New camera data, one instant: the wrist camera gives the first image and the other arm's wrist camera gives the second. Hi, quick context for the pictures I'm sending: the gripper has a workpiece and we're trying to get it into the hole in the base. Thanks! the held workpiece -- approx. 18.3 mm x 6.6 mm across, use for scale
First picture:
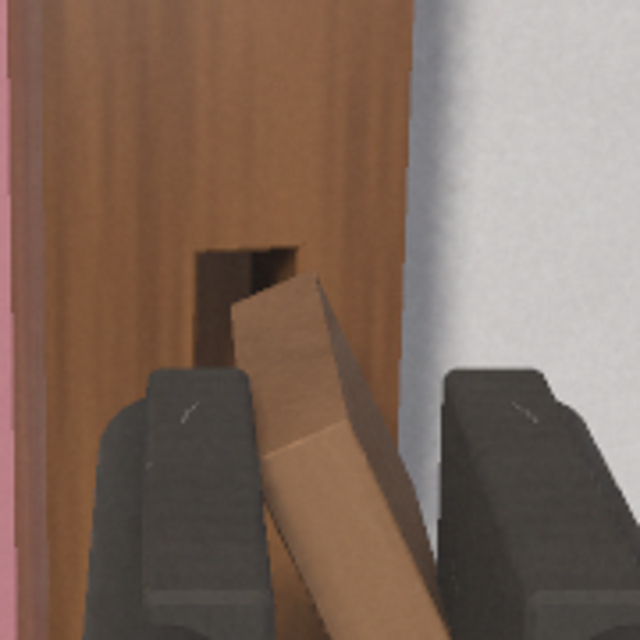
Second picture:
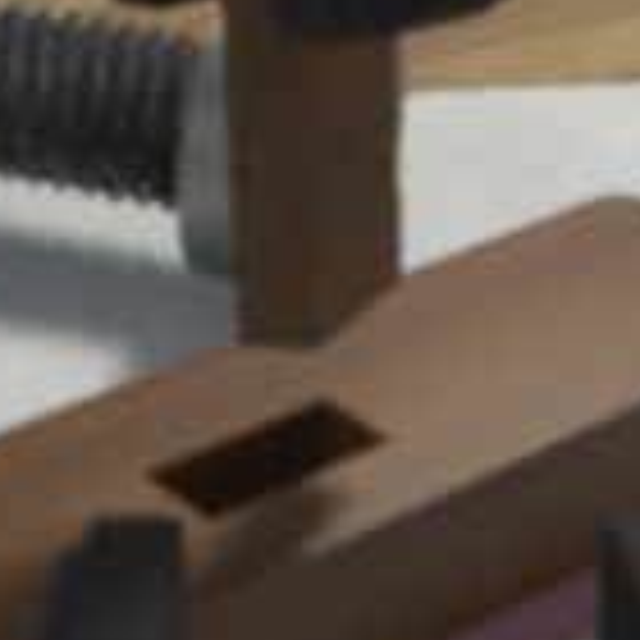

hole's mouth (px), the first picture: [247, 372]
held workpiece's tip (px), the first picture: [322, 395]
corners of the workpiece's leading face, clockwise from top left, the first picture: [230, 304], [313, 267], [413, 483], [332, 519]
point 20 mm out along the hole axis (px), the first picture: [314, 460]
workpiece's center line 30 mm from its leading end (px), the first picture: [350, 530]
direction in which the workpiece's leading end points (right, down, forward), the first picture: [0.00, -0.28, 0.96]
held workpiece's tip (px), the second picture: [323, 312]
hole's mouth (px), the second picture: [268, 456]
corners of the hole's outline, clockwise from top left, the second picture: [145, 473], [324, 398], [388, 439], [208, 518]
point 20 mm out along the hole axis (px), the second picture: [283, 242]
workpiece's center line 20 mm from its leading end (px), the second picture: [313, 64]
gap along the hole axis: 13.9 mm
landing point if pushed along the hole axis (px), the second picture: [311, 457]
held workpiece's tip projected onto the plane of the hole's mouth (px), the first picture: [275, 338]
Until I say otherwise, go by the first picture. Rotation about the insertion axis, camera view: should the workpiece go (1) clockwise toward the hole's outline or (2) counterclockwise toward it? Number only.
1
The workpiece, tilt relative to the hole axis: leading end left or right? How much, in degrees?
right, 12 degrees
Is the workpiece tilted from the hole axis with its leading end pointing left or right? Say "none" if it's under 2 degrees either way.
right
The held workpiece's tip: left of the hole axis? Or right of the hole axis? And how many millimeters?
right, 2.3 mm
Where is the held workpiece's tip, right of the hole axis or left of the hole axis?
right
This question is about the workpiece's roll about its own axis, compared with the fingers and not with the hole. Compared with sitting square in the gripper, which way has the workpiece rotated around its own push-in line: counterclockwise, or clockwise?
It has rotated counterclockwise, by 25 degrees.
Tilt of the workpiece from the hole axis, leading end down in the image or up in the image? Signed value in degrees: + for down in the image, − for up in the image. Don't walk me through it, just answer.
3
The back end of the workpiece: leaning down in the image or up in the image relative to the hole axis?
up
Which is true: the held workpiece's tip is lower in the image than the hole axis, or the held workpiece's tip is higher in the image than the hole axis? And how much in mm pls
higher, 2.7 mm
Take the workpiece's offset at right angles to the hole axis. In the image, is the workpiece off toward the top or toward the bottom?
Top
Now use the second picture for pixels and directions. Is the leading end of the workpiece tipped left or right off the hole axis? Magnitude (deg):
right, 6 degrees
